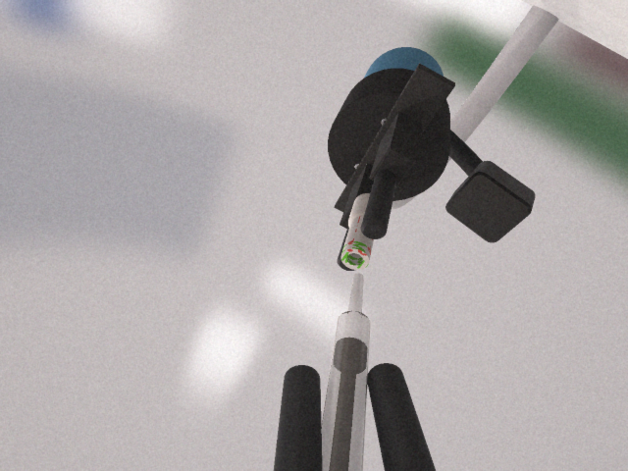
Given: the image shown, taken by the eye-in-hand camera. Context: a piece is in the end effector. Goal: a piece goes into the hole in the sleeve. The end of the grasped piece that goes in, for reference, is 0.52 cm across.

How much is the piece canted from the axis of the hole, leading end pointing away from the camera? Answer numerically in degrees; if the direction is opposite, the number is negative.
+7

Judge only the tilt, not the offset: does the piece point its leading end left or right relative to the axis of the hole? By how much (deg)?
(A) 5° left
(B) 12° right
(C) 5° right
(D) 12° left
A

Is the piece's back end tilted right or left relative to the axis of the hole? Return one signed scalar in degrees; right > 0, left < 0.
+5

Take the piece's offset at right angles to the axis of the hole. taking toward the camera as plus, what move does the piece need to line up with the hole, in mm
+1.2 mm

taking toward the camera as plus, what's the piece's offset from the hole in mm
-1.2 mm

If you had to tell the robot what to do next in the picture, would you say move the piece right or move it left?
I'd say move it left.

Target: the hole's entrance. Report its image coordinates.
[354, 259]

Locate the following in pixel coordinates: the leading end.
[358, 277]

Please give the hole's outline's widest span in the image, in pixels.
17 px

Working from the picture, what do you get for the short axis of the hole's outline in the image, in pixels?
12 px

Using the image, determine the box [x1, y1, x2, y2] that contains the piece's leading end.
[353, 273, 363, 281]

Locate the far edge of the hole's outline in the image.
[353, 265]

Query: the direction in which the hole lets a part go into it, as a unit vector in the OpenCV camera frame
[0.25, -0.62, 0.74]

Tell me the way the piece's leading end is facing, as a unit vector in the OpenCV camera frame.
[0.17, -0.55, 0.82]

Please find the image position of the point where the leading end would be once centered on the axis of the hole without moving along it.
[351, 273]

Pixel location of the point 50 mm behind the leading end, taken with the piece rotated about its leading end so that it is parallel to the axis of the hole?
[331, 394]

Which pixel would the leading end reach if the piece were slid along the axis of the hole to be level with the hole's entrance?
[361, 263]

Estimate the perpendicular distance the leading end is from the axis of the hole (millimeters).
3.3 mm

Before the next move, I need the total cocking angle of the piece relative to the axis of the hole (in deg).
8°
